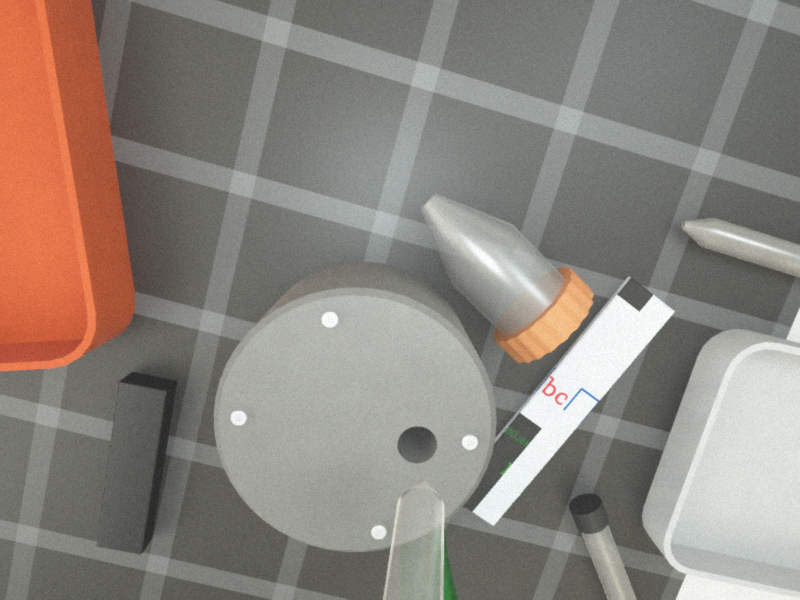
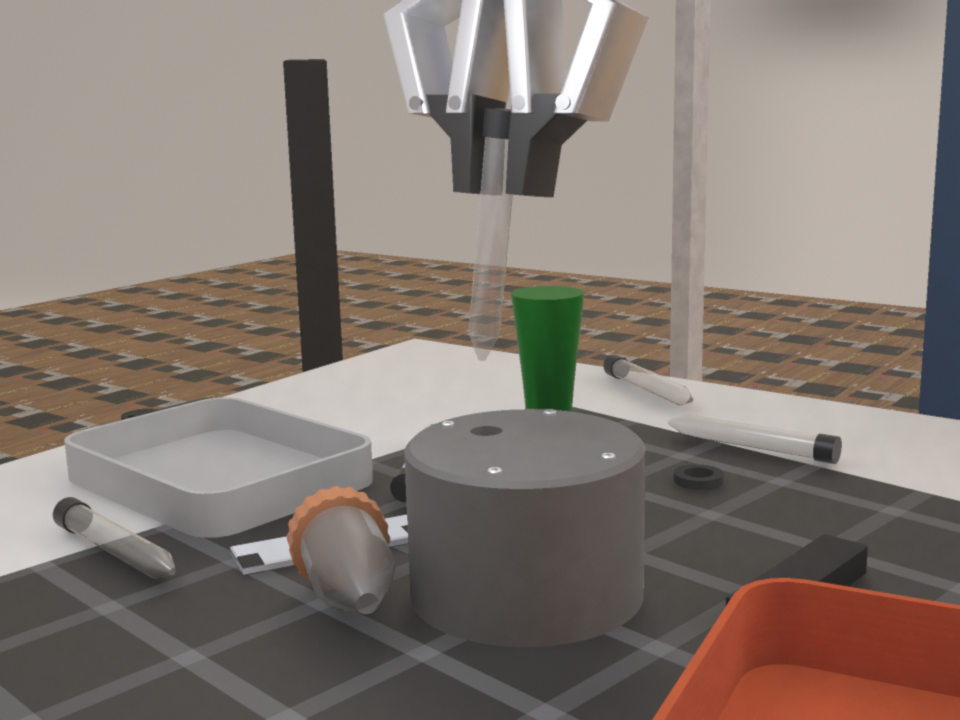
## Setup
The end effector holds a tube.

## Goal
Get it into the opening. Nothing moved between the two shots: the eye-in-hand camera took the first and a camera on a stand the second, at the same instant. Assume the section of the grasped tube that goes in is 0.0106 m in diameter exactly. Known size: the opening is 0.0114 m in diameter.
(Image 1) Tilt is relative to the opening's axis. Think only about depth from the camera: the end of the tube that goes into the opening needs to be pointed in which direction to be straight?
Away from the camera

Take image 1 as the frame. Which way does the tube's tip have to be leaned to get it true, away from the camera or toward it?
Away

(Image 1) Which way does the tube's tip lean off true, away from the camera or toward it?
Toward

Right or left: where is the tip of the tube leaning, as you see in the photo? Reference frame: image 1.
right

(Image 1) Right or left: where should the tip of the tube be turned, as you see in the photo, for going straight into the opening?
left

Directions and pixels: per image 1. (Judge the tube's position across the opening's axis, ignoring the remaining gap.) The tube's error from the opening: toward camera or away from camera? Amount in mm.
Toward camera, 2 mm.

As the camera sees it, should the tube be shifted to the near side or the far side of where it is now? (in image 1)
the far side

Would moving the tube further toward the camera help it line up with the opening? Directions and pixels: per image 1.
No
